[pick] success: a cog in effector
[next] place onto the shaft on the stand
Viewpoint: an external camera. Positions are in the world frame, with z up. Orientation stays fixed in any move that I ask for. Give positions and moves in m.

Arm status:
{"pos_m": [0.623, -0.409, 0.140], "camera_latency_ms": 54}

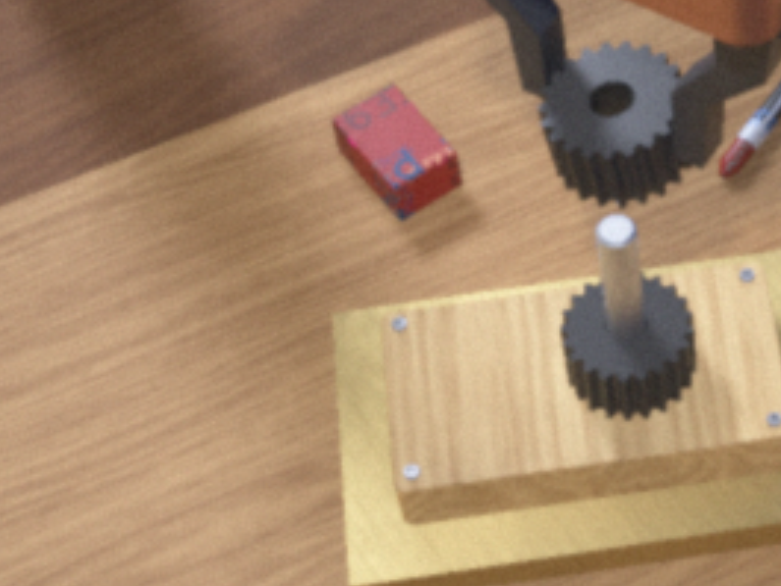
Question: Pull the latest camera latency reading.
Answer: 54 ms

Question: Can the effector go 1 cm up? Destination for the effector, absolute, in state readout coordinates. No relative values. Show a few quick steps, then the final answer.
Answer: Now at [0.623, -0.409, 0.140]
Move by [0.000, 0.000, 0.010]
x: 0.623 + 0.000 = 0.623
y: -0.409 + 0.000 = -0.409
z: 0.140 + 0.010 = 0.150
Final answer: [0.623, -0.409, 0.150]

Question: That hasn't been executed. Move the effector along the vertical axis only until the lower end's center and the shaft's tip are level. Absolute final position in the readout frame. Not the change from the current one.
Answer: [0.623, -0.409, 0.112]
